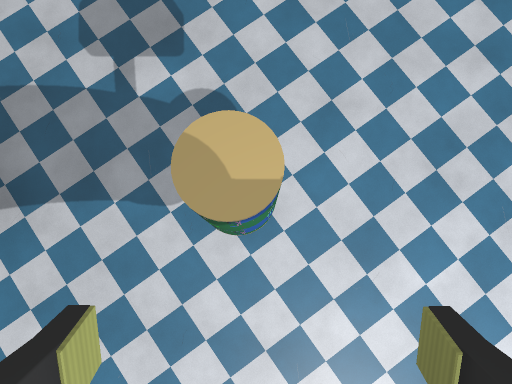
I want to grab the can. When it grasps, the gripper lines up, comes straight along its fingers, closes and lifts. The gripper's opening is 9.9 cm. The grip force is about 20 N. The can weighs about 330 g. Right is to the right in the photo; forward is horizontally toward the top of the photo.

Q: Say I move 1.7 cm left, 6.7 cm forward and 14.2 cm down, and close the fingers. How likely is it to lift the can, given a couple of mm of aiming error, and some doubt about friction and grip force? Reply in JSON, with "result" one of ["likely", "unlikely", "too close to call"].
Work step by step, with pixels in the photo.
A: Open fingertips: (161, 195) and (306, 195)
Their height above the table: 7.7 cm
Way in: clear.
The fingers overlap it by 5.0 cm from their tips.
Width at the pads: 6.5 cm
Once gripped, the pads press on it about 5° from head-on.
Weight: about 330 g
Center of mass: (233, 184)
The pads can hold that.
Answer: {"result": "likely"}

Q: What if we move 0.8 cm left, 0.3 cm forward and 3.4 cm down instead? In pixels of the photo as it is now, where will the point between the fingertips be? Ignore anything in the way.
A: (238, 312)

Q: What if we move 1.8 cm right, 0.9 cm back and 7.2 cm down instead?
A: (295, 327)

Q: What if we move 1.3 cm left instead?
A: (215, 334)
